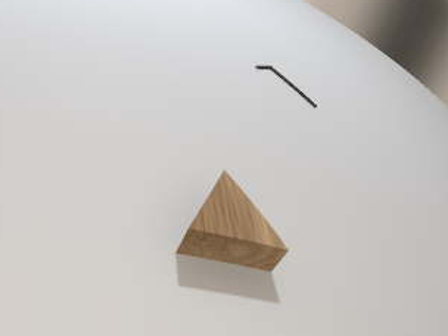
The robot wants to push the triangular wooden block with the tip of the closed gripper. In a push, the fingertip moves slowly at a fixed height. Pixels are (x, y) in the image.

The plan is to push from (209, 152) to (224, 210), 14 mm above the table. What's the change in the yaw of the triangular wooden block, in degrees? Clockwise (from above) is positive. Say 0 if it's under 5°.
0

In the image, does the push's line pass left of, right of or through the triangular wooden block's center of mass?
Through it

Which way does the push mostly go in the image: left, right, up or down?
down
